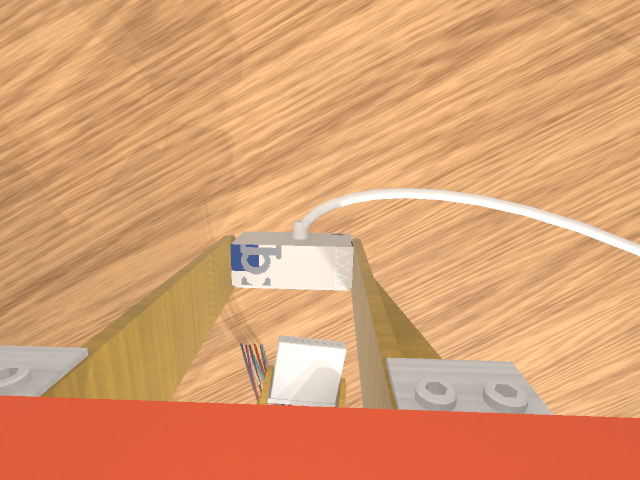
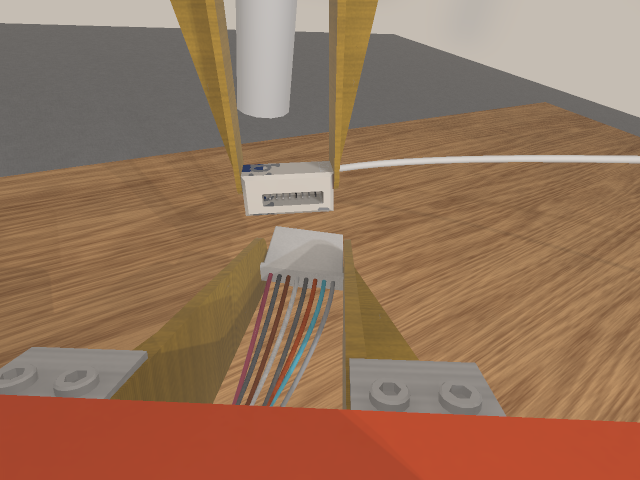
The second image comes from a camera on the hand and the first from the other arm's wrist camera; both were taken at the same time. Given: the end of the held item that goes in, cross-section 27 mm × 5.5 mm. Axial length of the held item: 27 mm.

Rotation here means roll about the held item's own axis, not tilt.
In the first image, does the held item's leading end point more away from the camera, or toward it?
Toward
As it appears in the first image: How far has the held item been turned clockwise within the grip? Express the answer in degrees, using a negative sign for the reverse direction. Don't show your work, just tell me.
-7
